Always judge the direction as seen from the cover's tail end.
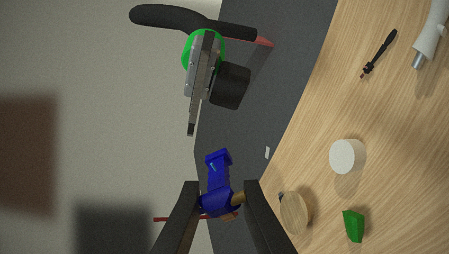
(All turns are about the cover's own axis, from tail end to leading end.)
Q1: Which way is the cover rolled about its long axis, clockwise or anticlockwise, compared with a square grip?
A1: Anticlockwise
